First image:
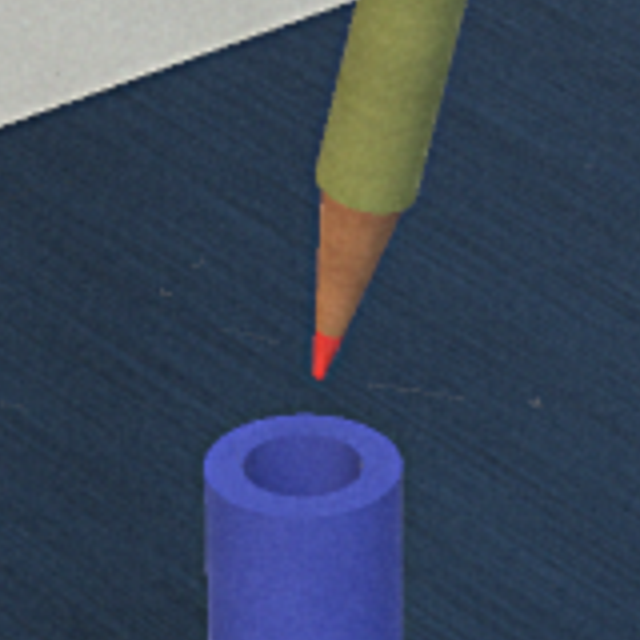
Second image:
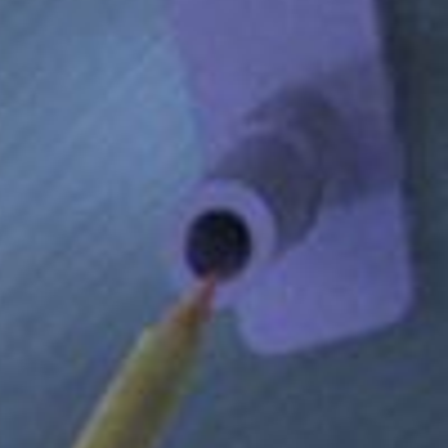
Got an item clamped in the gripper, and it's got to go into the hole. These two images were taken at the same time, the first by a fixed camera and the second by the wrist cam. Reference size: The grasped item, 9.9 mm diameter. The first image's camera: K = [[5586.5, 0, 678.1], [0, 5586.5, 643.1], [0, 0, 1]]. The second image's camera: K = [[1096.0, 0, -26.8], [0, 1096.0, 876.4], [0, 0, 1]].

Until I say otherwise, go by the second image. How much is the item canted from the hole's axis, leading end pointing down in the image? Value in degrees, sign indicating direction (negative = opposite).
-13
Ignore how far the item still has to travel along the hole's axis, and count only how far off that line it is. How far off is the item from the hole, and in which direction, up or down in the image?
1.4 mm down
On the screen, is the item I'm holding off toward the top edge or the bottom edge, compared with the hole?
bottom
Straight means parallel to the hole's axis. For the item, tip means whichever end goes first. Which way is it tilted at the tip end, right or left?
right
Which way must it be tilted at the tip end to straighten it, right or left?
left
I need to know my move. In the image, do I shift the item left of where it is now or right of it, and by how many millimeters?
Left of it, 2.2 mm
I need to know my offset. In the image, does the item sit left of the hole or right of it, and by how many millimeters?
Right of it, 2.2 mm
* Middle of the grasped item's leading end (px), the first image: (318, 375)
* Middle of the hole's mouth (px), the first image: (303, 465)
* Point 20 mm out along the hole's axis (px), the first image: (300, 286)
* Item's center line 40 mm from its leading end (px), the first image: (404, 28)
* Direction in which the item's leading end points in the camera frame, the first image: [-0.24, 0.78, 0.58]
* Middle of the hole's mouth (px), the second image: (217, 247)
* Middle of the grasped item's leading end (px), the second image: (215, 275)
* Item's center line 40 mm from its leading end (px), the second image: (127, 425)
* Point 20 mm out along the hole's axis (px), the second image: (186, 287)
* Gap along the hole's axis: 9.0 mm
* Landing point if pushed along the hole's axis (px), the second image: (228, 258)
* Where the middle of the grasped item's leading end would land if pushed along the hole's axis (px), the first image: (319, 454)
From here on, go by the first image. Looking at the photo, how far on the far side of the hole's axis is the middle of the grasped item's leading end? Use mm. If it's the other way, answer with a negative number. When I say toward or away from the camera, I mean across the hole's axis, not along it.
2.0
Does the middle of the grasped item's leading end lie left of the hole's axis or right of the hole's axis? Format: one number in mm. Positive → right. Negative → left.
1.7
